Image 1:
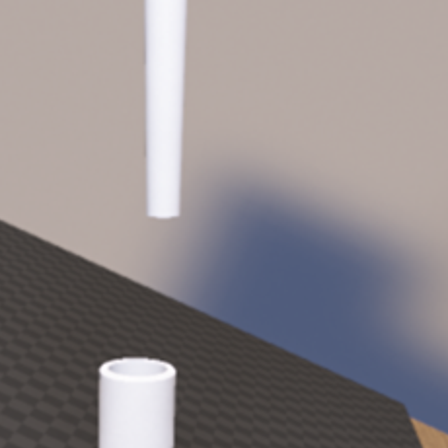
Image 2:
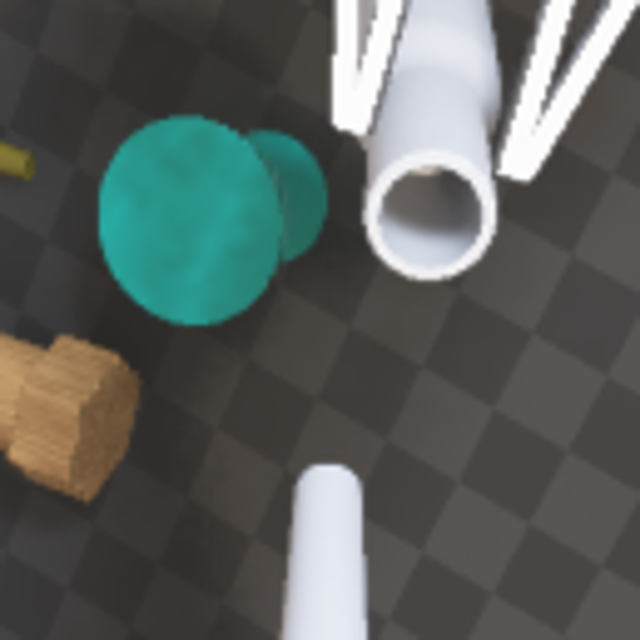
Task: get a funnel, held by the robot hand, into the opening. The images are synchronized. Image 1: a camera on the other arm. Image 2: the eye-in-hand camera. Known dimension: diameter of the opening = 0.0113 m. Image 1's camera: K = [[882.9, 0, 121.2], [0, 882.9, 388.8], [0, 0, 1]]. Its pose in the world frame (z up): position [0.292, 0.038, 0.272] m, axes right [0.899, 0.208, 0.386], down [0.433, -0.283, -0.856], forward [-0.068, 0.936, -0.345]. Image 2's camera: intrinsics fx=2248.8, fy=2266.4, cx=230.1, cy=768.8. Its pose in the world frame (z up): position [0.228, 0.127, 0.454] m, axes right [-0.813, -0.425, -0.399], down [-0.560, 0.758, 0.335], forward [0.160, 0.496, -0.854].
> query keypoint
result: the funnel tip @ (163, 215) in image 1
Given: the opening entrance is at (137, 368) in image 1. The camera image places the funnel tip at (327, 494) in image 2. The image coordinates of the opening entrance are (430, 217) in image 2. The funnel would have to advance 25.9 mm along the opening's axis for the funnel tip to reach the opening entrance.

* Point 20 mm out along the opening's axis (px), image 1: (139, 261)
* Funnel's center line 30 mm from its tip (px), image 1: (164, 57)
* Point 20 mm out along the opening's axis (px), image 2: (434, 281)
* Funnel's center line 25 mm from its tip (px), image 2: (324, 613)
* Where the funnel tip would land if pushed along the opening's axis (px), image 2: (332, 396)
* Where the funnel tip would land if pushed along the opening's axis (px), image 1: (159, 340)
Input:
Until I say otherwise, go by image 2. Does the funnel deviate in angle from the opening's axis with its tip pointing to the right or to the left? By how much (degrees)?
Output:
0°
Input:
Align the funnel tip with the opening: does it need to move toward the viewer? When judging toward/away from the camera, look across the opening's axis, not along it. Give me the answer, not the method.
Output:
Yes
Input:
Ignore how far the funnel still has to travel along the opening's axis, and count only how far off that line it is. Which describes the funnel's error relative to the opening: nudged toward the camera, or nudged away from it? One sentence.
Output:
It's nudged away from the camera.
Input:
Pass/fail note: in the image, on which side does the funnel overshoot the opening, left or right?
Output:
Left
